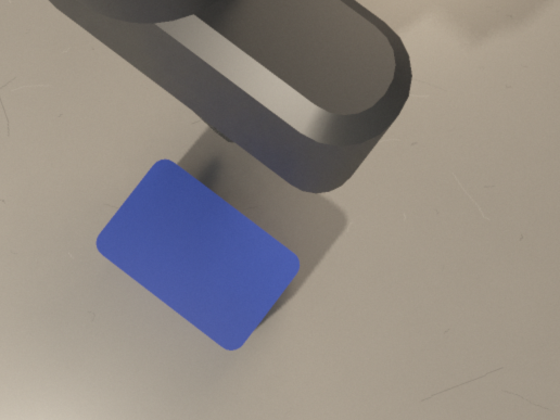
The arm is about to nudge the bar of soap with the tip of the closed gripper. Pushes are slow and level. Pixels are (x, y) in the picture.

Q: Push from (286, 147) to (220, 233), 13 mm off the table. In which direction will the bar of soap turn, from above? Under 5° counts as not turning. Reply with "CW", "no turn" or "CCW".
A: no turn
